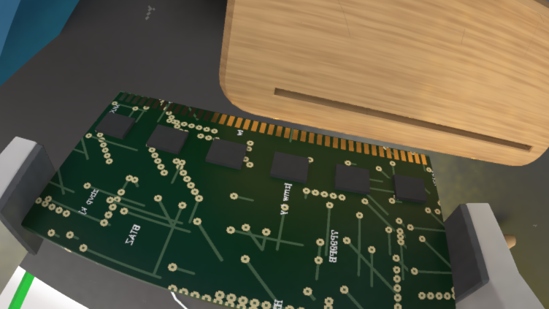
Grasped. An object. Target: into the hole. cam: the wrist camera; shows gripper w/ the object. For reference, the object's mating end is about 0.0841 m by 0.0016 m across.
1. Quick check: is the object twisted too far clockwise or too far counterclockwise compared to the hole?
counterclockwise

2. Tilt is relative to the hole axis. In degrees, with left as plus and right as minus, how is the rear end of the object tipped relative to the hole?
+3°

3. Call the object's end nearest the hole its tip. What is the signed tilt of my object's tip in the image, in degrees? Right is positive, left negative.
3°

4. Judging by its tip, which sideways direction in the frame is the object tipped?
Right

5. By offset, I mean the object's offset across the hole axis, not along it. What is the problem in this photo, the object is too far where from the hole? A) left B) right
A
